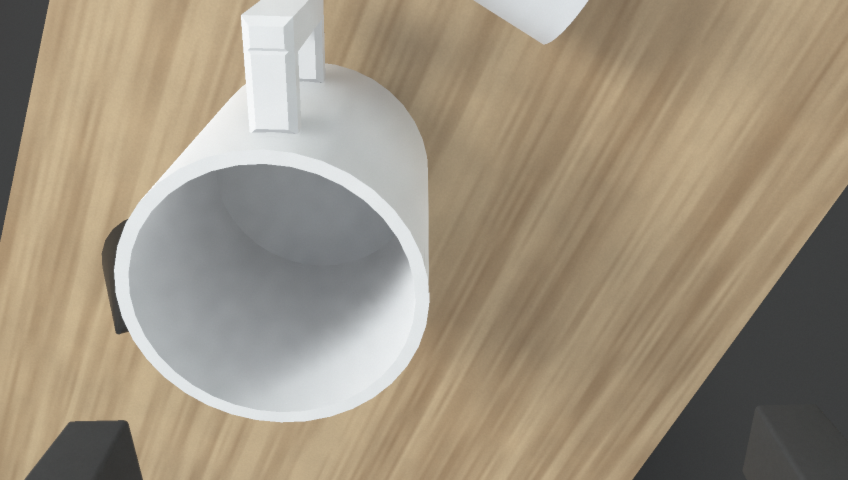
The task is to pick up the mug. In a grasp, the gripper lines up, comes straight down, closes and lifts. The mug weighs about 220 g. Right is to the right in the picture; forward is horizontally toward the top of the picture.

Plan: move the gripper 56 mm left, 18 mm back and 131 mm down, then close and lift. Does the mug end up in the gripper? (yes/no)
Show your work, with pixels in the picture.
Open fingertips: (114, 221) and (416, 213)
Their height above the table: 26 mm
Way in: a finger hits the mug at (415, 336).
Answer: no

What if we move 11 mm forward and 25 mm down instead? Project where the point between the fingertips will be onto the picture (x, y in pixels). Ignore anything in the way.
(438, 307)

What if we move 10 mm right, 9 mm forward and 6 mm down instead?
(499, 380)

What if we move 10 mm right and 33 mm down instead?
(484, 337)

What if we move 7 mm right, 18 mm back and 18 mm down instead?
(474, 456)
